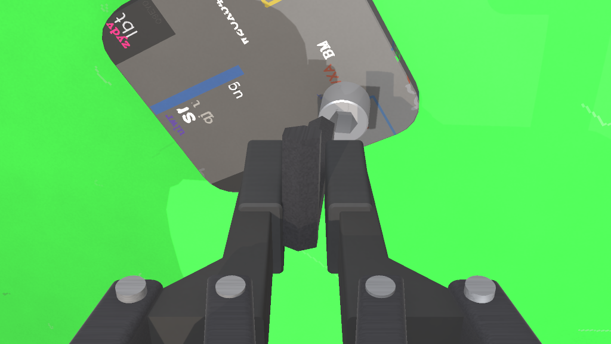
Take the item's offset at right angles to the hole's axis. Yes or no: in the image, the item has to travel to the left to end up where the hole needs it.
No

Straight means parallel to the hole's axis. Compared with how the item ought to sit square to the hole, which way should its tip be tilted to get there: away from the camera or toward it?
Toward it

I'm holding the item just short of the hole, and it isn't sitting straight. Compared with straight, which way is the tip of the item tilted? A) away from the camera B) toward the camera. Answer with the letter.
A

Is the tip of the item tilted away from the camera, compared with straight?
Yes

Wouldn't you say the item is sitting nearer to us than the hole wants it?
Yes

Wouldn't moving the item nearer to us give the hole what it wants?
No

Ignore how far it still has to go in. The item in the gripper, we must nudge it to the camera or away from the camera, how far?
Away from the camera, 3.5 mm.
